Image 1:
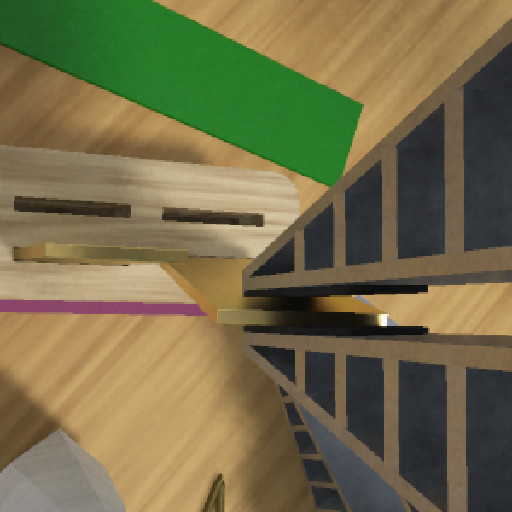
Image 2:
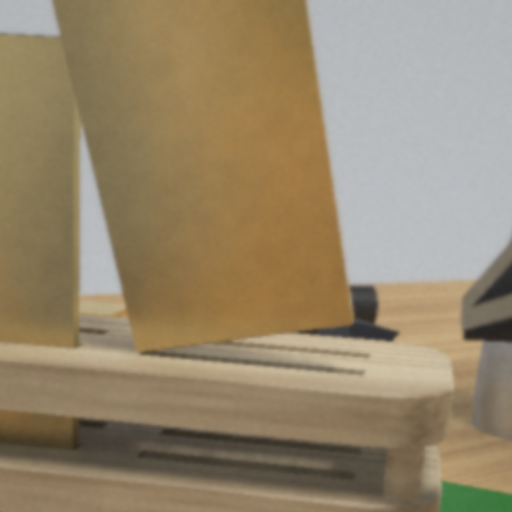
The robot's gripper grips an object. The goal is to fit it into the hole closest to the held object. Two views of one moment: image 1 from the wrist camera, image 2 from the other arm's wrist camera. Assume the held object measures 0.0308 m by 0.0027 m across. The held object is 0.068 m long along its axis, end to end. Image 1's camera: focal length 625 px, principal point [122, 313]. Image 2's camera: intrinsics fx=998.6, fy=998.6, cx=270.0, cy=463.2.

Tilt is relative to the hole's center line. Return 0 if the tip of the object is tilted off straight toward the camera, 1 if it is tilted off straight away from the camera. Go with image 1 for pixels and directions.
1
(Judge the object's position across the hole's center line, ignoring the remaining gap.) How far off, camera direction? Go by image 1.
1.3 mm too close to the camera.
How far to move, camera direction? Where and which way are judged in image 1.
1.3 mm away from the camera.
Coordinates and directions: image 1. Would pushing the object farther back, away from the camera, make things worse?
No
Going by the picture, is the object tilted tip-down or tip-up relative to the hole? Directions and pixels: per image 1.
tip-up
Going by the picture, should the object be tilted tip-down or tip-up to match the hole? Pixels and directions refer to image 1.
tip-down
